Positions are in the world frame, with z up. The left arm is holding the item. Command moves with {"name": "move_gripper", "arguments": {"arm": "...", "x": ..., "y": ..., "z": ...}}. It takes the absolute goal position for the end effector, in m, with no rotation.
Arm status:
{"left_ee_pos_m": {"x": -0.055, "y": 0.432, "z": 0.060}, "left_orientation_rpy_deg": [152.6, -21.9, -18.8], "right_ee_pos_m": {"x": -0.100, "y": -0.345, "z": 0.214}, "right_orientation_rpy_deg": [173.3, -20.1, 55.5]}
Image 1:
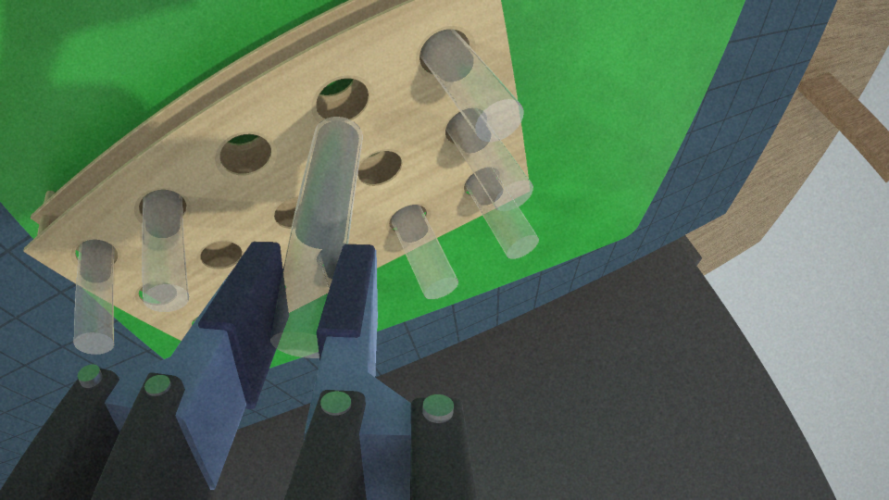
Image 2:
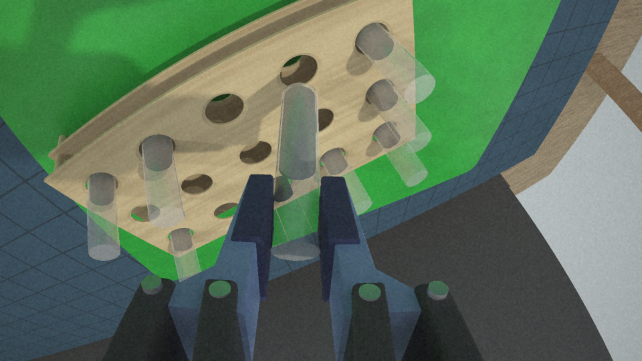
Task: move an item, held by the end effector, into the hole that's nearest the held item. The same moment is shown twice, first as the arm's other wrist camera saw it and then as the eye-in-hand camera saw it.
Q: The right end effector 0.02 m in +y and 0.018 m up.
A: {"name": "move_gripper", "arguments": {"arm": "right", "x": -0.100, "y": -0.325, "z": 0.232}}

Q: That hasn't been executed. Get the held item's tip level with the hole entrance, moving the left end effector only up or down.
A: {"name": "move_gripper", "arguments": {"arm": "left", "x": -0.055, "y": 0.432, "z": 0.046}}
